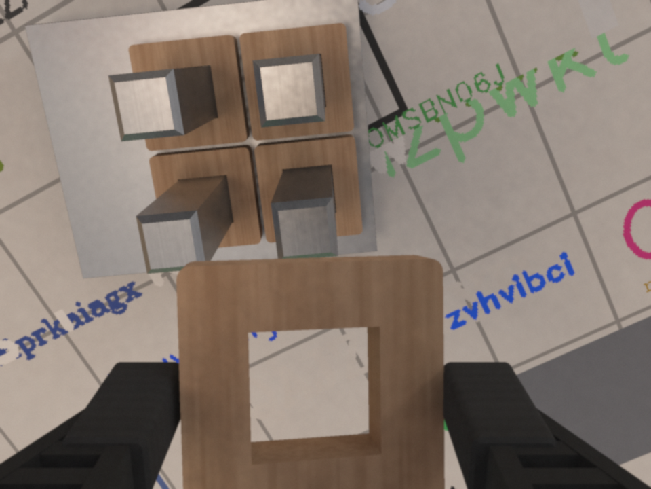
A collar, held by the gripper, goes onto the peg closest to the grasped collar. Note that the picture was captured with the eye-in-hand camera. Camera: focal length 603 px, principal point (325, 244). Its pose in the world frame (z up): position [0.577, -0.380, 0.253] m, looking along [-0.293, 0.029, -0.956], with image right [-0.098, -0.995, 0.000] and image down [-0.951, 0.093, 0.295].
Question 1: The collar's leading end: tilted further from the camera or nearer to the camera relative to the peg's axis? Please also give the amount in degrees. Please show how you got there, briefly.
Leading end at (309, 378)
10 mm back along its center line: (317, 398)
If it were straight, that would be at (307, 415)
The difference has a component of 16.2 px nearer to the camera
At about 6.41 px/mm, that's 16.2 / 6.41 = 2.5 mm
Its tail end leans asin(2.5 / 10) = 14° that way, so its leading end points further from the camera
Answer: further, 14°
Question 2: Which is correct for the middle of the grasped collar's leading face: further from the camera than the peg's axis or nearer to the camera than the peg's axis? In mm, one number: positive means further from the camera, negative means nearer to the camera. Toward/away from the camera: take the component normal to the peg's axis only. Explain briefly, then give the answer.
Leading end at (309, 378), peg at (304, 231)
Gap along the axis ≈ 83.8 mm
Pushed straight on, it lands at (316, 229)
Its miss has a component of 3.0 px nearer to the camera
Scale that way ≈ 3.37 px/mm
Offset = 3.0 / 3.37 = 0.9 mm
Answer: -0.9
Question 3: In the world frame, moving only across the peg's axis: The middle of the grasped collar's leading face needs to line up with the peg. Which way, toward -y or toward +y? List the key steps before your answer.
Move to the right ≈ -3.4 mm, along [-0.19, -0.98, 0.00]
Move further from the camera ≈ 0.9 mm, along [-0.98, 0.19, 0.00]
y: -3.4 × -0.98 + 0.9 × 0.19 = 3.5 mm
Answer: +y
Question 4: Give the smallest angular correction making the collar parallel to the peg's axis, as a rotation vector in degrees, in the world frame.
[-10, -13, 0]
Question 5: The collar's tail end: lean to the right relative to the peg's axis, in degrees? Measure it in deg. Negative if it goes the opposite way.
7
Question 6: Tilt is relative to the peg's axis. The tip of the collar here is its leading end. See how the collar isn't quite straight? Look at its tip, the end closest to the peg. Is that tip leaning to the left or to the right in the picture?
Left
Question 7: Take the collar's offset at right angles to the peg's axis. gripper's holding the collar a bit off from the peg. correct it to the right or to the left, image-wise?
to the left
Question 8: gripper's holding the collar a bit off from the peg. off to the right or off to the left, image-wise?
to the right
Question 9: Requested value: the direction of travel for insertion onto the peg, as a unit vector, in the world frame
[0.00, 0.00, -1.00]
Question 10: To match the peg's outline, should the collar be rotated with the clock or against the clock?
against
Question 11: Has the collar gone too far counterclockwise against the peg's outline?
No
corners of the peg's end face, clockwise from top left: (278, 210), (326, 206), (330, 252), (283, 256)
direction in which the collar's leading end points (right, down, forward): [-0.15, -0.05, 0.99]
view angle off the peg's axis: 16°
